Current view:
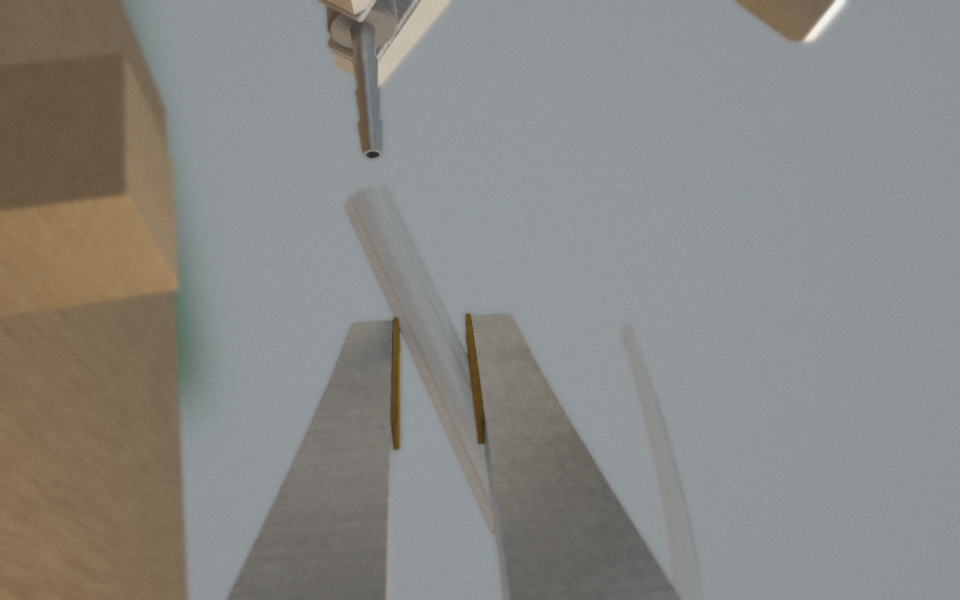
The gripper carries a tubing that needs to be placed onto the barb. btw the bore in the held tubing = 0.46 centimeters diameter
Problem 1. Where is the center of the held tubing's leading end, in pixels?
(366, 197)
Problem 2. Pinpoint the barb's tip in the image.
(372, 154)
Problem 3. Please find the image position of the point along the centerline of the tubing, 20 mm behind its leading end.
(416, 306)
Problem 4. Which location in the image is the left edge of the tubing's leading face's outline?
(344, 205)
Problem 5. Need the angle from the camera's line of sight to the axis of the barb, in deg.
61
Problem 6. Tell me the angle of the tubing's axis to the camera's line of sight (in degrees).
65
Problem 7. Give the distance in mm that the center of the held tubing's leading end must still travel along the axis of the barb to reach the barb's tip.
6 mm
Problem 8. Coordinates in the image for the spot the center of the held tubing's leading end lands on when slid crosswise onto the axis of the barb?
(375, 186)
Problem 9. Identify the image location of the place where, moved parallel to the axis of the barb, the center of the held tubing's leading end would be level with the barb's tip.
(364, 166)
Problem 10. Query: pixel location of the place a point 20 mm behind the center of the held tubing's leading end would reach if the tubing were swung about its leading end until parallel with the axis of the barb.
(375, 316)
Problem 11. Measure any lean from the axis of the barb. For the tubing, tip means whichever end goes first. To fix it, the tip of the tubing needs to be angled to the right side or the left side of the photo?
It needs to be angled to the right side.
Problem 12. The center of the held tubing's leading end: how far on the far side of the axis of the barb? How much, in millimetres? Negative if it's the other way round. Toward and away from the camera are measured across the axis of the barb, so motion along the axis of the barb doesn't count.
4
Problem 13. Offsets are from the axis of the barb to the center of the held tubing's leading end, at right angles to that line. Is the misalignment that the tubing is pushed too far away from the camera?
Yes
